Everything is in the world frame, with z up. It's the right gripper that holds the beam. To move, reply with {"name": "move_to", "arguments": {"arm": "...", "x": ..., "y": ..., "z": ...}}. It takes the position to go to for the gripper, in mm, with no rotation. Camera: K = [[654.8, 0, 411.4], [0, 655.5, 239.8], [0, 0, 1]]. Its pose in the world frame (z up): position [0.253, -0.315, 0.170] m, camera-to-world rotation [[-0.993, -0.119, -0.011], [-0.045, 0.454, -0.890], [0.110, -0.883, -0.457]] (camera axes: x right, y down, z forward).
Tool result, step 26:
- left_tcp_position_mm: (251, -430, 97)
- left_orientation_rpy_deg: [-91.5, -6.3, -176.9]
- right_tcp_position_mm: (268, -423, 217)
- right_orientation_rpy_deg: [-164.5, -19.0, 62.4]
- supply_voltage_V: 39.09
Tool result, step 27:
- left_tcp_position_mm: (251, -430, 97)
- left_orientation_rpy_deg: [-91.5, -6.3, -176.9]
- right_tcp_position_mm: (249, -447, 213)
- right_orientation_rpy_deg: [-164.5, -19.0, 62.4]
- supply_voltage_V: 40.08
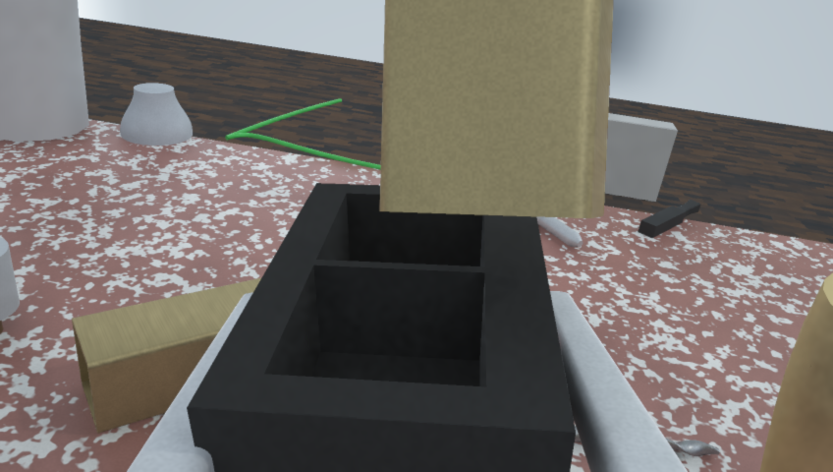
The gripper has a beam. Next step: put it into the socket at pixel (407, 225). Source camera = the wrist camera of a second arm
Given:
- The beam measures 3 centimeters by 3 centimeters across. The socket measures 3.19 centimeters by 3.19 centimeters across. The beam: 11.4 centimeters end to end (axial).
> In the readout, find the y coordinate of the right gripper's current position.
-447 mm
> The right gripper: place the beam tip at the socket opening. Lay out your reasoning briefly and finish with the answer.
Now at (249, -447, 213)
Move by (14, -29, -18)
x: 249 + 14 = 263
y: -447 - 29 = -476
z: 213 - 18 = 195
Answer: {"name": "move_to", "arguments": {"arm": "right", "x": 263, "y": -476, "z": 195}}
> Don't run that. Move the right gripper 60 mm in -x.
{"name": "move_to", "arguments": {"arm": "right", "x": 189, "y": -447, "z": 213}}
